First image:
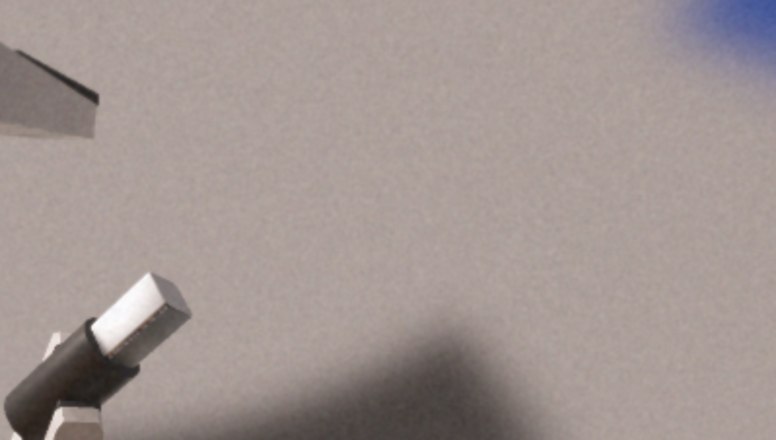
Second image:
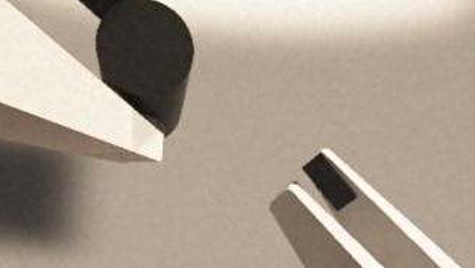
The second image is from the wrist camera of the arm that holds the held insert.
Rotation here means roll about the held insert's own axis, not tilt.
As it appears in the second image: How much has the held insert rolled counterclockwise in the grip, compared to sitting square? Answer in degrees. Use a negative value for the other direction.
-20

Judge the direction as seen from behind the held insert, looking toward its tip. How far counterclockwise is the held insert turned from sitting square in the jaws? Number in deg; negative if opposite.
-20
